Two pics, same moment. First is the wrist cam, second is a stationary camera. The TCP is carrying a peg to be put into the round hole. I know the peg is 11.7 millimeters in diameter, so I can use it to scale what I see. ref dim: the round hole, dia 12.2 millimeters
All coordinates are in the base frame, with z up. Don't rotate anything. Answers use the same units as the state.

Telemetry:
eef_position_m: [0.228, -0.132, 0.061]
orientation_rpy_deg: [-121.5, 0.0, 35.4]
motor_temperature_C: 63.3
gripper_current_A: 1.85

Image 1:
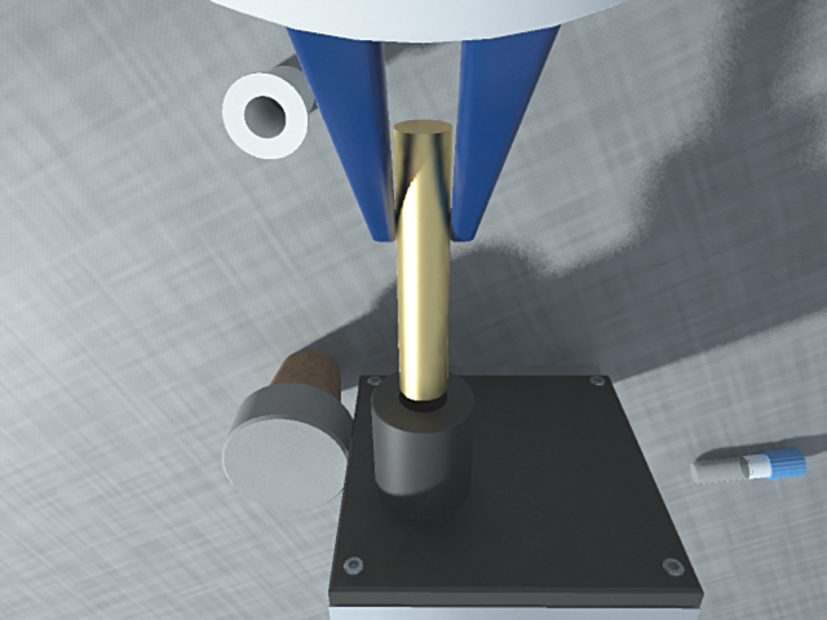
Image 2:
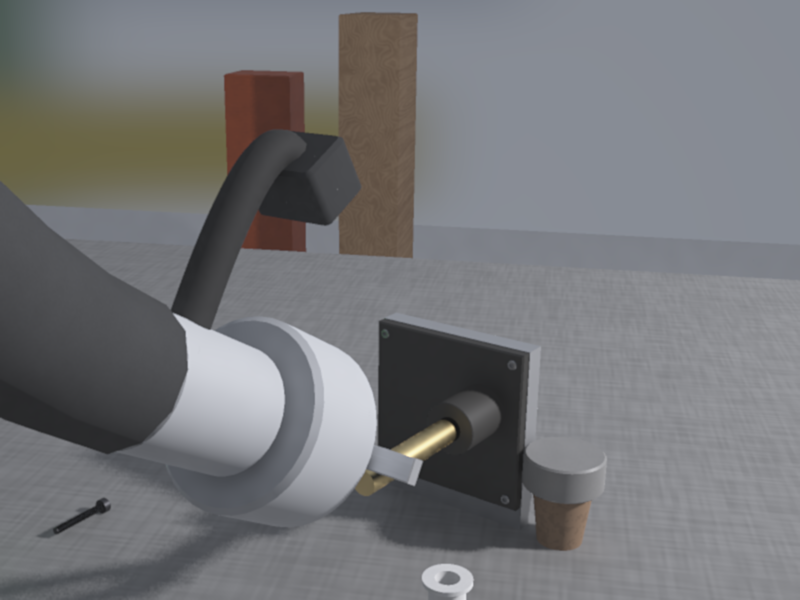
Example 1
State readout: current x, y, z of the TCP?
[0.228, -0.132, 0.061]
